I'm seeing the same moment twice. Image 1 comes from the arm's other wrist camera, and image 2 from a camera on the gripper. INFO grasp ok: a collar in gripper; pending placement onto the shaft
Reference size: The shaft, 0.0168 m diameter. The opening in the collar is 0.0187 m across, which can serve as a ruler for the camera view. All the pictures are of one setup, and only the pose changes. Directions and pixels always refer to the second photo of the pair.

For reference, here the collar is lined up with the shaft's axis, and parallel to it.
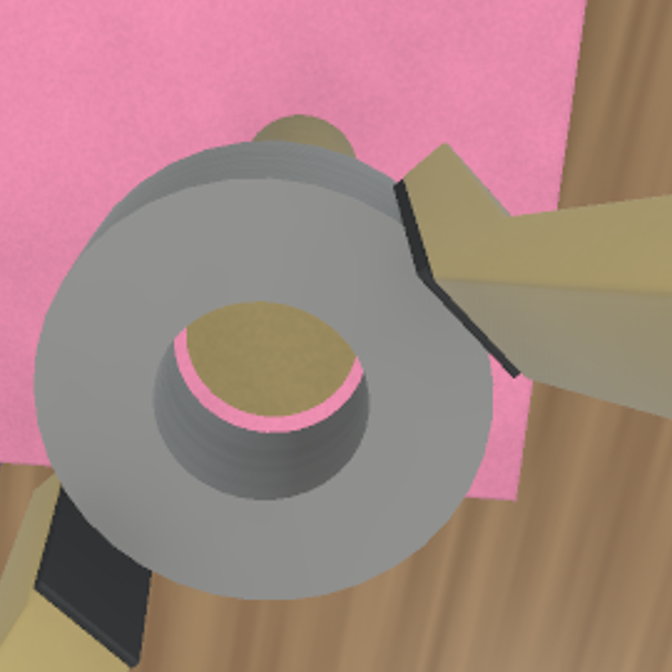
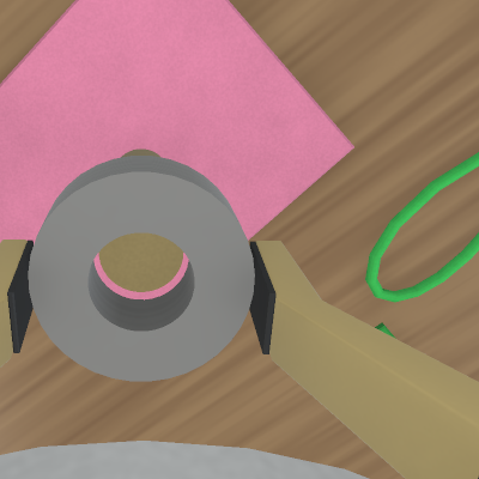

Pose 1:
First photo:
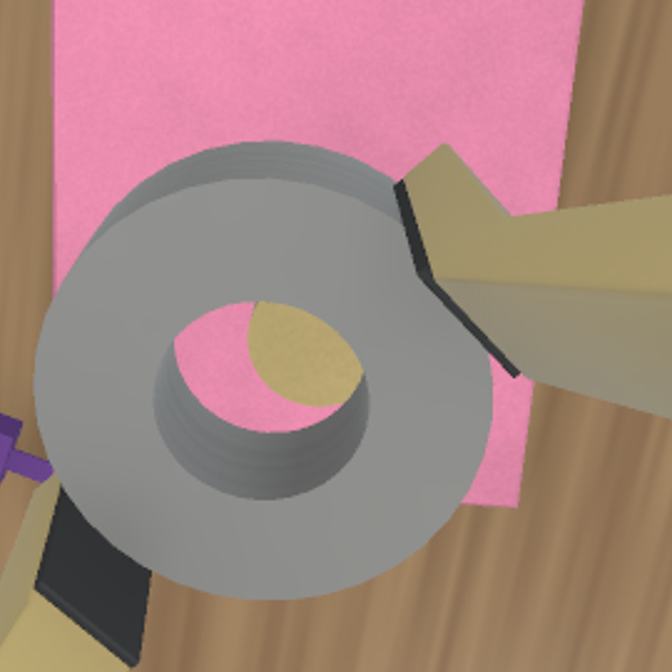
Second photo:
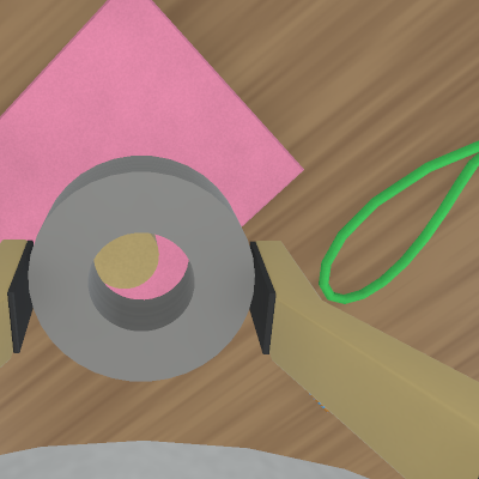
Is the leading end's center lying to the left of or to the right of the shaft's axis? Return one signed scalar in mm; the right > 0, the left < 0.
3.6
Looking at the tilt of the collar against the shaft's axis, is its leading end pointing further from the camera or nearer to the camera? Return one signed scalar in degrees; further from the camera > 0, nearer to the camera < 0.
-2
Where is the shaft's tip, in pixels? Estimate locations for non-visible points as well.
(124, 256)
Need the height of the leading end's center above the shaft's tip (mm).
28.1

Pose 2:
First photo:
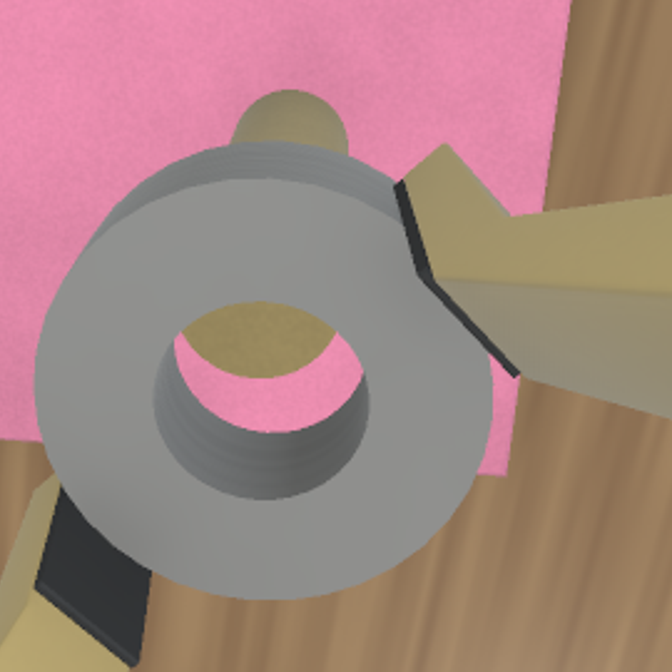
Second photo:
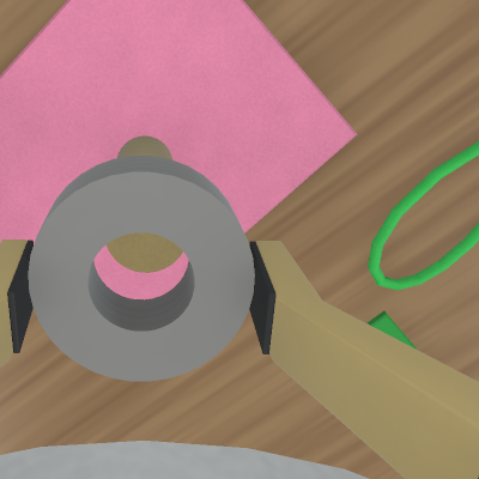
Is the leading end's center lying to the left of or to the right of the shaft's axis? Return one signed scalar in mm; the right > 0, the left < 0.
-1.1
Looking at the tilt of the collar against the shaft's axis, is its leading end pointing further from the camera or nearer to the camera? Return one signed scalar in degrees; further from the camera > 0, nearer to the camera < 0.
0
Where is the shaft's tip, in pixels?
(146, 233)
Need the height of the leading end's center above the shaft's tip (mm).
3.9
